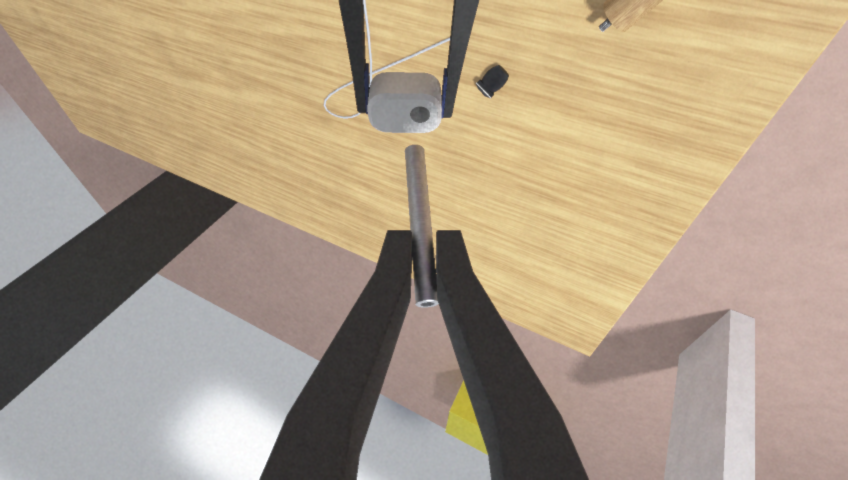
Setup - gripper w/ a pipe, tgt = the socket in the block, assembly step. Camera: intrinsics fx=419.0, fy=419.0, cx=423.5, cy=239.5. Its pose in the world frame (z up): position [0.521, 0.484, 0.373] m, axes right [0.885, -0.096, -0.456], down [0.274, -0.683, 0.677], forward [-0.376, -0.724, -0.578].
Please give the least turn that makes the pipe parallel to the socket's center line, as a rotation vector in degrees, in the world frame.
[-10, -3, 4]

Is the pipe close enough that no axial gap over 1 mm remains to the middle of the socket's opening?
No

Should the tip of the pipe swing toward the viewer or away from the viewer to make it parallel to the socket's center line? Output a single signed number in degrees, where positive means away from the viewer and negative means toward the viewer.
10

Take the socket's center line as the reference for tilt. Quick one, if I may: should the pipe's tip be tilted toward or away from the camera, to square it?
Away
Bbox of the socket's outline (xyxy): [410, 106, 430, 122]
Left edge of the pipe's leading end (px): (404, 151)
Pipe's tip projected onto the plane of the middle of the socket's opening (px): (415, 115)

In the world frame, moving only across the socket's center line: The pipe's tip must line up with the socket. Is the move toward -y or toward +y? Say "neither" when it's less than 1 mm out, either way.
neither

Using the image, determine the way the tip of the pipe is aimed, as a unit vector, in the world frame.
[-0.48, 0.32, -0.82]

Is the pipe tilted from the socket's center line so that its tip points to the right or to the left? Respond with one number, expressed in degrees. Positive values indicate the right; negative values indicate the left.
-5
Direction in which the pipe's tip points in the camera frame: [-0.08, -0.90, 0.42]
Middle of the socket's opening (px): (420, 114)
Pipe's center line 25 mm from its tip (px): (419, 208)
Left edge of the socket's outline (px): (410, 114)

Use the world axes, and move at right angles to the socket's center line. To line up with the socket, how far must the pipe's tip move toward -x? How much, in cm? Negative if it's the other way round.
-0.2

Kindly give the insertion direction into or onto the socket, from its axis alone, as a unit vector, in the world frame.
[-0.44, 0.13, -0.89]
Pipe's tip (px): (414, 150)
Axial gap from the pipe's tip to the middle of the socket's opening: 2.1 cm
